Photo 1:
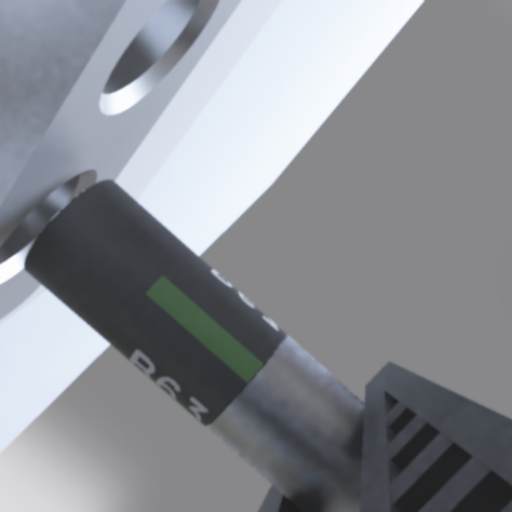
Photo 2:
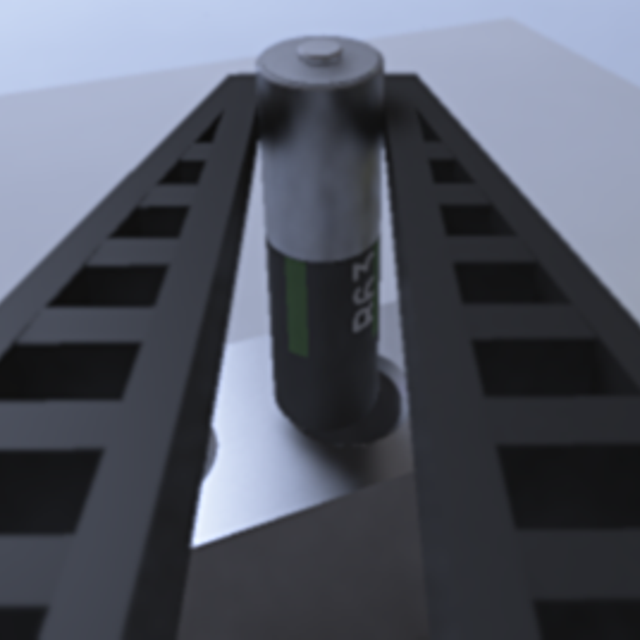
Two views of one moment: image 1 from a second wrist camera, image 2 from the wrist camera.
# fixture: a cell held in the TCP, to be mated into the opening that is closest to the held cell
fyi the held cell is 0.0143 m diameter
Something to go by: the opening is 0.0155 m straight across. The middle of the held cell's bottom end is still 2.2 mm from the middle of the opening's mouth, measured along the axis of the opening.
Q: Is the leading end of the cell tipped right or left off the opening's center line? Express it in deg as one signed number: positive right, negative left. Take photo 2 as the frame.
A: 0
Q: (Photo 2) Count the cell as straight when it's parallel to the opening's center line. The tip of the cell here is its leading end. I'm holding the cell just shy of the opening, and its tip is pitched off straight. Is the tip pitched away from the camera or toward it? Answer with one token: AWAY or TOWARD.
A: AWAY
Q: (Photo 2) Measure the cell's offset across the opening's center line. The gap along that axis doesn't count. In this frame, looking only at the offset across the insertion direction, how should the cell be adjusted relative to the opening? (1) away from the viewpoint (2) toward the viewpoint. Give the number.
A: 1
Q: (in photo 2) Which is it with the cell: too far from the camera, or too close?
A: Too close to the camera, 1.6 mm.
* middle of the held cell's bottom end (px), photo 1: (68, 223)
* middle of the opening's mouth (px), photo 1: (42, 228)
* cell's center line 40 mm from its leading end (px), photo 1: (326, 449)
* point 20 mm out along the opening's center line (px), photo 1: (173, 339)
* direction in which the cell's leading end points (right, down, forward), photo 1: [-0.74, -0.67, -0.07]
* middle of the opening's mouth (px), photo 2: (347, 394)
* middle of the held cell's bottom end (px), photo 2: (325, 390)
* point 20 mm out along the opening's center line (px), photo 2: (347, 275)
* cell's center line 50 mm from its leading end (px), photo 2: (320, 57)
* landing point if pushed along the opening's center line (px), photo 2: (326, 402)
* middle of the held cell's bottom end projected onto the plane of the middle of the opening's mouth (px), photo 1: (53, 210)
